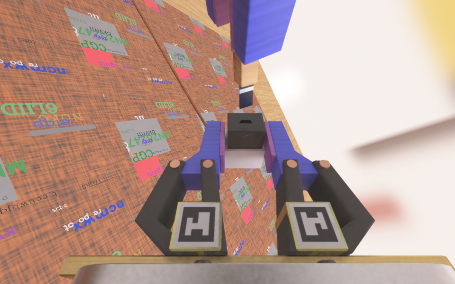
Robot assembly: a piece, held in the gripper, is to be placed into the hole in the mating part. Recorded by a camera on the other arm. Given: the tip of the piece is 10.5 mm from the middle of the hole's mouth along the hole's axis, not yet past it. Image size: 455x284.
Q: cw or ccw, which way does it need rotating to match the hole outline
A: cw
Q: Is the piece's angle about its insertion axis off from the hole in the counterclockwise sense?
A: Yes.
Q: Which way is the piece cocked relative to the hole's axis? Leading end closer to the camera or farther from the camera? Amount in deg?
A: Closer, 2°
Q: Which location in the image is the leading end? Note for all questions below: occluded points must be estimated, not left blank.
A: [244, 105]
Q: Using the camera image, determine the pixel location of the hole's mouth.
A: [245, 121]
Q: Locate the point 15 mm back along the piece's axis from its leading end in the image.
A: [245, 78]
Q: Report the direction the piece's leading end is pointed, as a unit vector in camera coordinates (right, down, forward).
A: [0.06, 0.70, 0.71]
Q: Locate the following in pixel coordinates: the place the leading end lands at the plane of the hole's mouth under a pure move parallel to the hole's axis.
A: [243, 121]
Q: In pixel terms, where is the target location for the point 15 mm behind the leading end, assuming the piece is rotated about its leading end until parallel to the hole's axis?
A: [247, 79]
